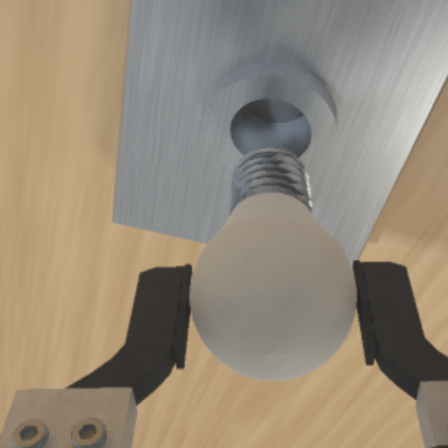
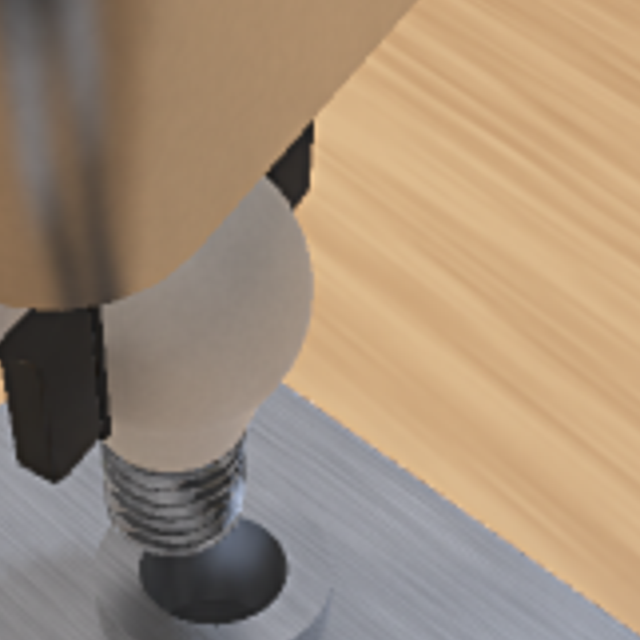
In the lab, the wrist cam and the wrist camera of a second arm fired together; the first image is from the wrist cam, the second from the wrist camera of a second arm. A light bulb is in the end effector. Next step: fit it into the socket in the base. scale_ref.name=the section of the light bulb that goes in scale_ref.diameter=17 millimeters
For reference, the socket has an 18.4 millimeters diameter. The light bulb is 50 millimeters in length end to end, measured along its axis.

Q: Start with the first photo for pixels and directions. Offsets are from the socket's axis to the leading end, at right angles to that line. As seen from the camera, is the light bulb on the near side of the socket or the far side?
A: far
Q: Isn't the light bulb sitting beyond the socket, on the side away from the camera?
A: Yes
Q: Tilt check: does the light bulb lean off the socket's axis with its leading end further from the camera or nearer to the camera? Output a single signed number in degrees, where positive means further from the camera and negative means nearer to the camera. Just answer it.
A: 6
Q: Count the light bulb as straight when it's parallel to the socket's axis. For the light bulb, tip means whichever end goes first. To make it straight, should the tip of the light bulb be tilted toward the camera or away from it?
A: The tip should be tilted 6° toward the camera.
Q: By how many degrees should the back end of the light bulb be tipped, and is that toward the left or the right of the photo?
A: 5°, toward the left.
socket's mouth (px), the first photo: (270, 133)
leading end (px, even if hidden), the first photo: (269, 177)
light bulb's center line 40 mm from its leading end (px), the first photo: (273, 313)
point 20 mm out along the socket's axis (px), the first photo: (261, 192)
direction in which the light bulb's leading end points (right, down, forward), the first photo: [0.00, -0.61, 0.79]
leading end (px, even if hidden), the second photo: (174, 501)
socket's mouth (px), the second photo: (213, 567)
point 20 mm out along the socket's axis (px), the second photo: (212, 449)
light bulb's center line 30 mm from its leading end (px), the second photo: (169, 328)
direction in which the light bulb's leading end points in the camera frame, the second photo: [-0.01, 0.50, 0.87]
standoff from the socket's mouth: 9 mm
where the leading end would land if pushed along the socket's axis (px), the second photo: (176, 553)
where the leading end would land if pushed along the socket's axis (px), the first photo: (273, 151)
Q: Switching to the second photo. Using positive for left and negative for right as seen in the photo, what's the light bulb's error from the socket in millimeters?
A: +5 mm
